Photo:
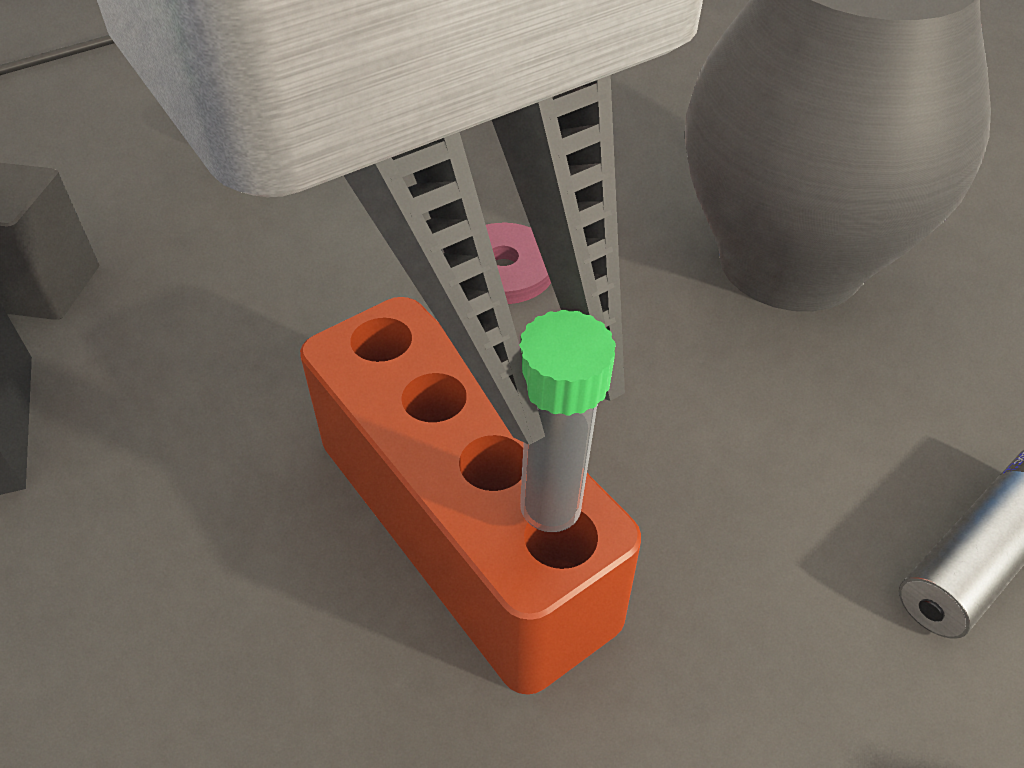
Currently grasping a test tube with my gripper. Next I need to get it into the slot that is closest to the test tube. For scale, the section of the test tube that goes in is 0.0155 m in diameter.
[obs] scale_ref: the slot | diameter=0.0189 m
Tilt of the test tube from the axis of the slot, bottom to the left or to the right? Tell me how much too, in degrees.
1° left
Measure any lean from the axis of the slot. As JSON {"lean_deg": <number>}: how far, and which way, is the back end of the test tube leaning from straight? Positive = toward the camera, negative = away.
{"lean_deg": 2}
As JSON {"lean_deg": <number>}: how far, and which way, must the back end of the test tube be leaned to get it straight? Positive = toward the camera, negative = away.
{"lean_deg": -2}
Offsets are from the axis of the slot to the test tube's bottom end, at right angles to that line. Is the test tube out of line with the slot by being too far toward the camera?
No
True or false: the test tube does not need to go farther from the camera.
True
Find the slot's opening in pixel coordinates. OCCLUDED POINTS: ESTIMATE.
[561, 536]
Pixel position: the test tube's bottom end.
[550, 507]
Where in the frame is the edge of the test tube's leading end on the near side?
[548, 531]
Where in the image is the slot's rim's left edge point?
[524, 533]
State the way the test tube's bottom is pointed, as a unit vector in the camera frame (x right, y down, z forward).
[-0.02, 0.63, 0.77]
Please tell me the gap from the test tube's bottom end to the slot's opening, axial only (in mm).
6.0
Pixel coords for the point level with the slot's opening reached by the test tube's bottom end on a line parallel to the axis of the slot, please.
[549, 520]
